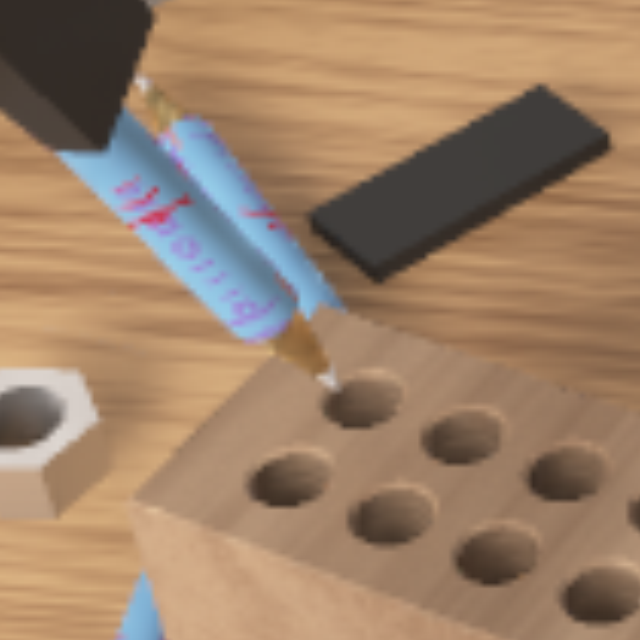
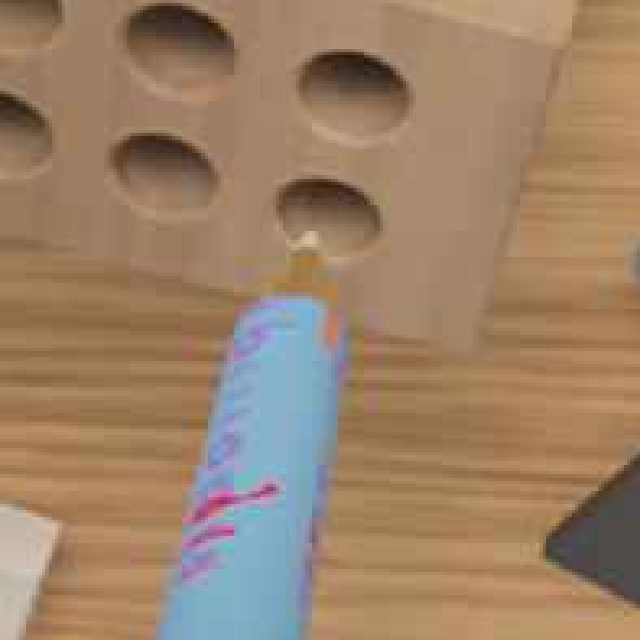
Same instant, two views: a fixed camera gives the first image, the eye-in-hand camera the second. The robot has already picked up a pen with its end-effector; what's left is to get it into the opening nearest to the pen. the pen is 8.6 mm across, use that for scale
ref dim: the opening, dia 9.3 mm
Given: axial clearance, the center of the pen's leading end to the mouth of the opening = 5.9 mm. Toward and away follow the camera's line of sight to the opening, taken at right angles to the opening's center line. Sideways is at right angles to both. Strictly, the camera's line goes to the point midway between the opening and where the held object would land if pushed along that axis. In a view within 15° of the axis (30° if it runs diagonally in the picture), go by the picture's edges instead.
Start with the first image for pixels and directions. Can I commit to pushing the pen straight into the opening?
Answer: Not yet. Swing the pen's back end 18° right and 12° farther from the camera, pivoting on its leading end. Shift the pen 2.7 mm right and 3.3 mm farther from the camera. Then push it straight in.
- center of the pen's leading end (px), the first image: (338, 387)
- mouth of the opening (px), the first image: (364, 398)
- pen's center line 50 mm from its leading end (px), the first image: (133, 174)
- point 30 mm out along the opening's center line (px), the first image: (322, 216)
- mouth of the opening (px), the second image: (326, 221)
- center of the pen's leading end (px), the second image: (312, 234)
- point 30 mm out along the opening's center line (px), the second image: (236, 495)
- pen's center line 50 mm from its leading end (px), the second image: (242, 589)
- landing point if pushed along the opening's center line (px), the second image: (328, 186)
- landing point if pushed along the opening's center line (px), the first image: (346, 421)

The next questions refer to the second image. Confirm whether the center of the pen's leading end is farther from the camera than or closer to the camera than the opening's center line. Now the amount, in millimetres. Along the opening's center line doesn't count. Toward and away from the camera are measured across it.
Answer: closer, 4.2 mm

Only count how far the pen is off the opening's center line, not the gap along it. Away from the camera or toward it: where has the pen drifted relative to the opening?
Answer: Toward it
